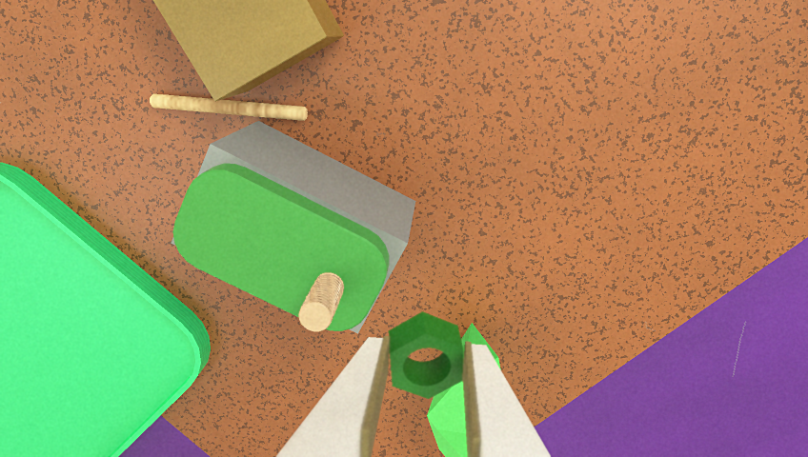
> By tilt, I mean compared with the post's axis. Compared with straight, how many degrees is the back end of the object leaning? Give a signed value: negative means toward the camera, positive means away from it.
+6°
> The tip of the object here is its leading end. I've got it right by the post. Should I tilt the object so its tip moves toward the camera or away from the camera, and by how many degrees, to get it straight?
Tip away from the camera, 6°
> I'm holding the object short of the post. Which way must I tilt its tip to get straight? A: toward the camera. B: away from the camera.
B
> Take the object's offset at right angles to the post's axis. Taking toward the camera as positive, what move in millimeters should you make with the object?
-18 mm
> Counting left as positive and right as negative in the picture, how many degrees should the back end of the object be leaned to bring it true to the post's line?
9°
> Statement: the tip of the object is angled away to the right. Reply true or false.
false
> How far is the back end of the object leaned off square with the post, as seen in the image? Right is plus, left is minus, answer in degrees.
9°
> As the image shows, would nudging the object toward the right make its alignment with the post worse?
Yes
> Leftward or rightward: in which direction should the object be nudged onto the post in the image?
Leftward
